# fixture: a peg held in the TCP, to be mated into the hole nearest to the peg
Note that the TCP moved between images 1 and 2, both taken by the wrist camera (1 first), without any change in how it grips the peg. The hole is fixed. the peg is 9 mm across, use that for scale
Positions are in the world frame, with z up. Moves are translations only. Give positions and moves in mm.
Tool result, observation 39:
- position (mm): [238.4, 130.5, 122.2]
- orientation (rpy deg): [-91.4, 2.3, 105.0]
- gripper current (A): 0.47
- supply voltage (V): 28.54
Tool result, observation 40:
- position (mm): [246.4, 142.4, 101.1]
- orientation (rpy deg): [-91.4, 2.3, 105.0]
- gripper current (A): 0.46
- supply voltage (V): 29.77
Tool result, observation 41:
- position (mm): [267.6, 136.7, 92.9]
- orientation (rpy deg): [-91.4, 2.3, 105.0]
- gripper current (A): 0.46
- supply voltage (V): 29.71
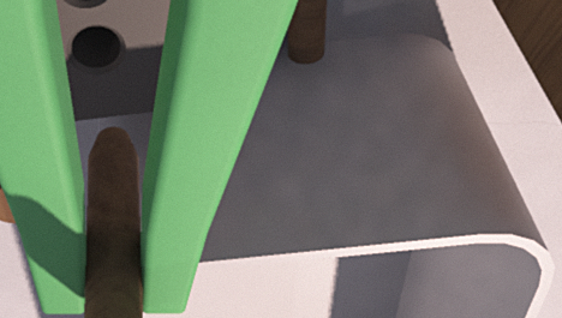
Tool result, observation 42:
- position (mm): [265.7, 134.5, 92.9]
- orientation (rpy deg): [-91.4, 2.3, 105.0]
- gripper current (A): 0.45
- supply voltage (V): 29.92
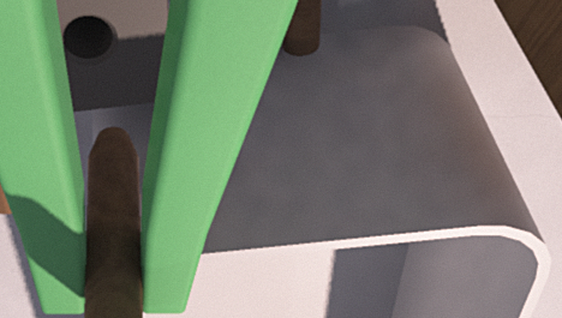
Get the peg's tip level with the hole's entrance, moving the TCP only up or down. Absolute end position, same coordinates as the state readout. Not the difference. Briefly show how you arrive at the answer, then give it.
Now at [265.7, 134.5, 92.9]
Move by [0.0, 0.0, -30.5]
x: 265.7 + 0.0 = 265.7
y: 134.5 + 0.0 = 134.5
z: 92.9 - 30.5 = 62.4
=> [265.7, 134.5, 62.4]
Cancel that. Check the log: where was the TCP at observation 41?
[267.6, 136.7, 92.9]
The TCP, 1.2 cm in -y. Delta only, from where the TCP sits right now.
[0.0, -12.0, 0.0]
